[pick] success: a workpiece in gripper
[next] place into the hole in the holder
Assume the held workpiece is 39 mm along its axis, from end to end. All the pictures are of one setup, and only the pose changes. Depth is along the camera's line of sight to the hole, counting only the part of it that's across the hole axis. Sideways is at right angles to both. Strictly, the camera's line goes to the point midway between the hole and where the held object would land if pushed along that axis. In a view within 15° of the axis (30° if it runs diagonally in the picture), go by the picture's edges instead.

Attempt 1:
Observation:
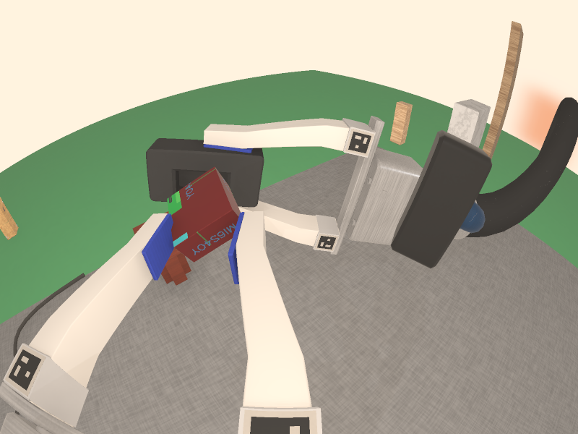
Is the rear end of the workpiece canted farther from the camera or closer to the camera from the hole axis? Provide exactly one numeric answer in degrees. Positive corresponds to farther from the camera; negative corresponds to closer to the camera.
1
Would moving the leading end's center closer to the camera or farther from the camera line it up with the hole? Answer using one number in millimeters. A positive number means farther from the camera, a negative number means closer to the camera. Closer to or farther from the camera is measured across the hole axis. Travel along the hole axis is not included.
5
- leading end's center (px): x=197, y=191
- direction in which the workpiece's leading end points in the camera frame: [-0.42, -0.64, 0.64]

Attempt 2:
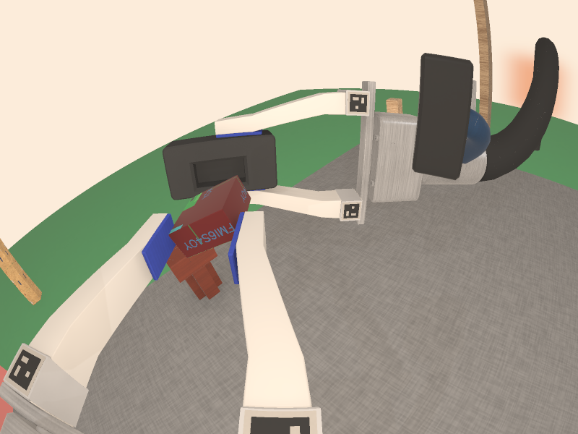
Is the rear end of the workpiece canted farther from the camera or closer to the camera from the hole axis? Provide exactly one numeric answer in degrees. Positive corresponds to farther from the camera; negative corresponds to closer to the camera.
6
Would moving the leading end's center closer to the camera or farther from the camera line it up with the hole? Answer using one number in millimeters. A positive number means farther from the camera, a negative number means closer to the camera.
-7
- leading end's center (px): x=220, y=197
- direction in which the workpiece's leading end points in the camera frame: [0.00, -0.53, 0.85]

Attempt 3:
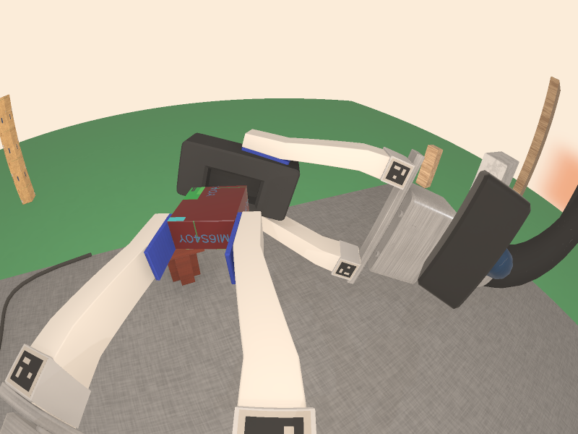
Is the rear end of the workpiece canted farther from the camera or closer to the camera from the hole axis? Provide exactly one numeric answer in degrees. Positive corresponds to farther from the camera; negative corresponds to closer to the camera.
-1
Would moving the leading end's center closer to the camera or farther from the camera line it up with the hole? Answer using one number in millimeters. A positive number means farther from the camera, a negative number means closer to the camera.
-3
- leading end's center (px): x=220, y=198
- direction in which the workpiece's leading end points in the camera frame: [0.00, -0.51, 0.86]

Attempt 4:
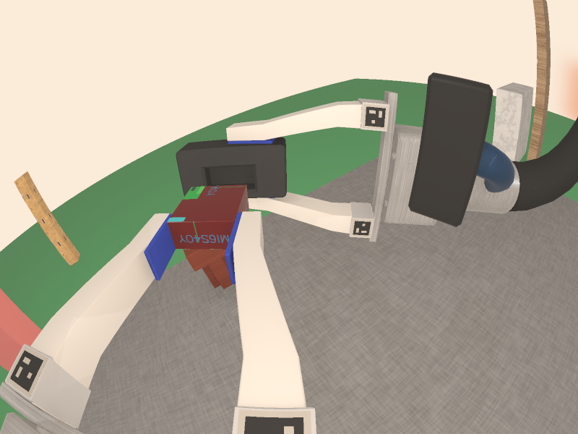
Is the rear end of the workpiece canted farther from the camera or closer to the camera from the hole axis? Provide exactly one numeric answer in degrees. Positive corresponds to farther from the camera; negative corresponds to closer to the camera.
0
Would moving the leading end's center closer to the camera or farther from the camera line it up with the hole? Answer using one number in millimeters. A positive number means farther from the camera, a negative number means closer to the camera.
0
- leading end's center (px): x=220, y=197
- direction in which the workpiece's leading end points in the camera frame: [0.00, -0.53, 0.85]

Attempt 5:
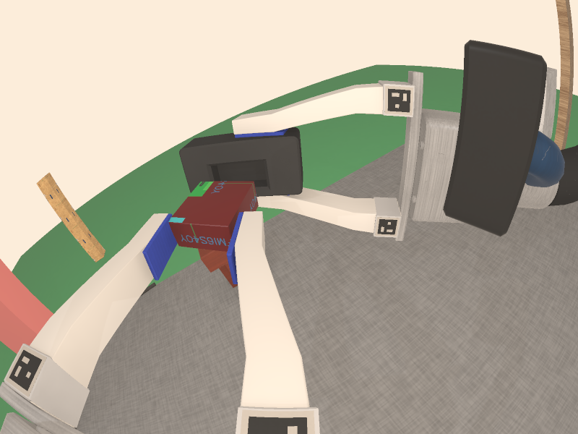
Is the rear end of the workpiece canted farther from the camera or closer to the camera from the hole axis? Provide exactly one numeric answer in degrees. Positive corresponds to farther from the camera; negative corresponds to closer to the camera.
7
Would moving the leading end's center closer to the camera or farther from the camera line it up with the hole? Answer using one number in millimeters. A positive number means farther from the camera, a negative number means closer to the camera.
-4
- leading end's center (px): x=229, y=193
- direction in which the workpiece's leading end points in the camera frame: [0.19, -0.61, 0.77]
